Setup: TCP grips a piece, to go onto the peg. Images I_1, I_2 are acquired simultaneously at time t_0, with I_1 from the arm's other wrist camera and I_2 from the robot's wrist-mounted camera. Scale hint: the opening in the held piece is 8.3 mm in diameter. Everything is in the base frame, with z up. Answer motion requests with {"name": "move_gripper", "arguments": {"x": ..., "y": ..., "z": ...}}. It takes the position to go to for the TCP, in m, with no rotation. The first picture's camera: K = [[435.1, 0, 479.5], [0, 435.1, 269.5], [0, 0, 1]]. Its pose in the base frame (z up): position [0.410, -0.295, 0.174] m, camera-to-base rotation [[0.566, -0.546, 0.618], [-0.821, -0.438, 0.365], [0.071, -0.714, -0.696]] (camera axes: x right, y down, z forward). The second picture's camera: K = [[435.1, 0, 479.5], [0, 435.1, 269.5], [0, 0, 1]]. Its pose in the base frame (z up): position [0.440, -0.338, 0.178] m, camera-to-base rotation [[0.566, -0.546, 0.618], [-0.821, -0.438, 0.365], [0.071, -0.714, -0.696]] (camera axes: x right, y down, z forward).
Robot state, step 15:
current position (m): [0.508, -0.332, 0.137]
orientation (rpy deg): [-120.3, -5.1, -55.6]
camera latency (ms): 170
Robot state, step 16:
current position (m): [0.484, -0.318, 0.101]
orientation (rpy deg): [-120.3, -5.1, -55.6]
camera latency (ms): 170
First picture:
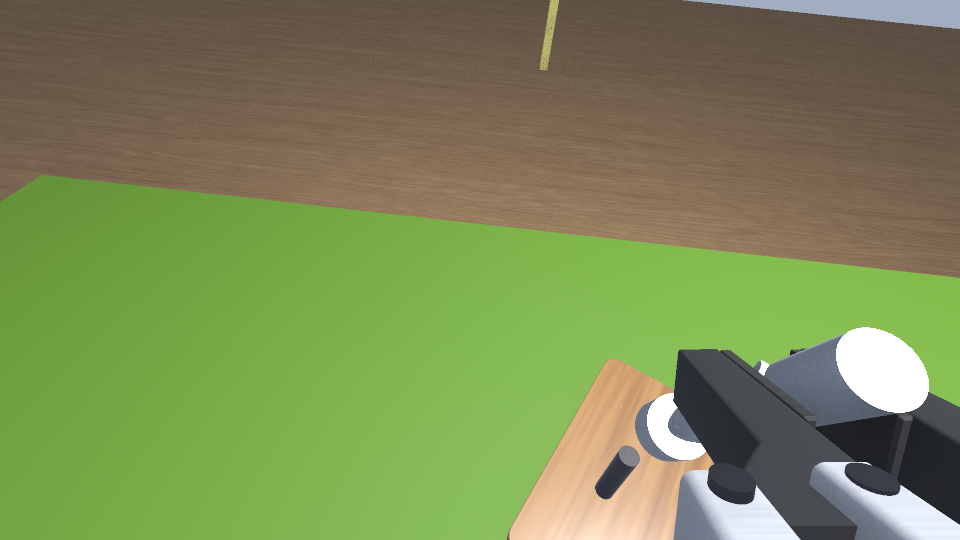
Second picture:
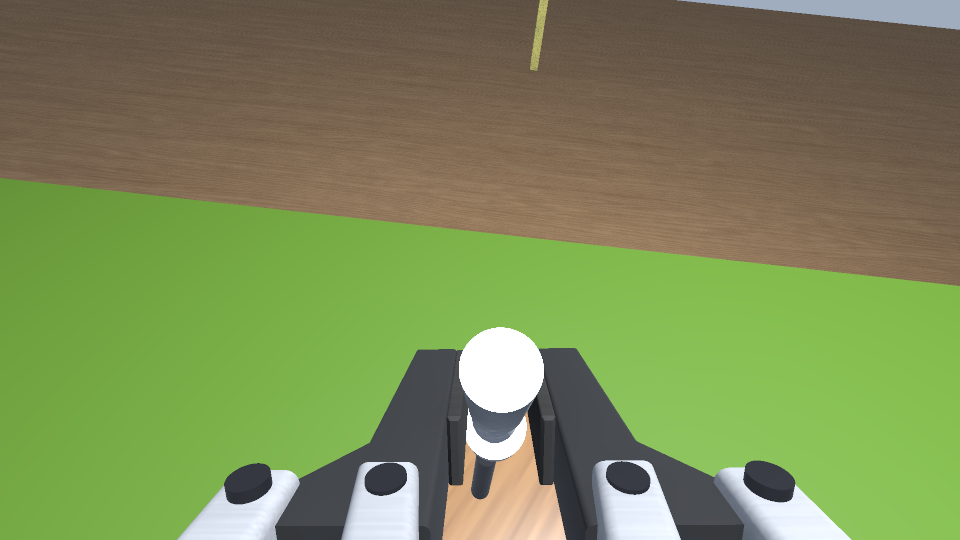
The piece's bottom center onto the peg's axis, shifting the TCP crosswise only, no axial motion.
{"name": "move_gripper", "arguments": {"x": 0.488, "y": -0.315, "z": 0.101}}
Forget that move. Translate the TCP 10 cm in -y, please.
{"name": "move_gripper", "arguments": {"x": 0.484, "y": -0.418, "z": 0.101}}
